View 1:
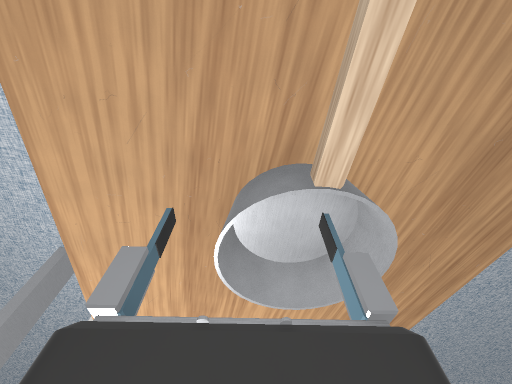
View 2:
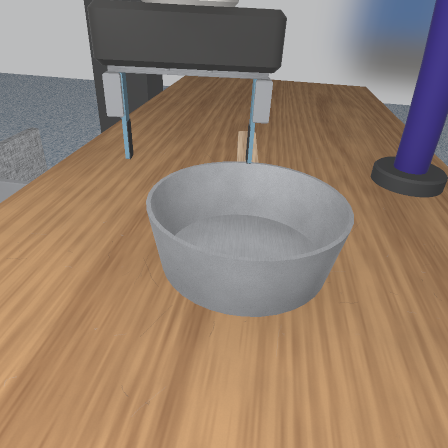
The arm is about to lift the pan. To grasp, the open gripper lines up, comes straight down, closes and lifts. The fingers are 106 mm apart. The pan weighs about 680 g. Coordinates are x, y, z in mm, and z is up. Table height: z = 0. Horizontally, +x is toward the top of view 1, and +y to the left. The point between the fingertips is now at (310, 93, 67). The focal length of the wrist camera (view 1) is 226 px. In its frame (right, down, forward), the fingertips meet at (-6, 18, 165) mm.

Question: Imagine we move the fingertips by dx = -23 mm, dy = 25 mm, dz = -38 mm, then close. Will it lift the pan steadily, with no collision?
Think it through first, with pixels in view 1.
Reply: Open fingertips: (165, 207) and (280, 211)
Their height above the table: 29 mm
Way in: clear.
The fingers overlap it by 29 mm from their tips.
Width at the pads: 14 mm
Once gripped, the pads press on it about 25° from head-on.
Weight: about 680 g
Center of mass: (298, 228), 75 mm horizontally from the middle of where it's gripped
That's more twist than the pads can resist.
Answer: No
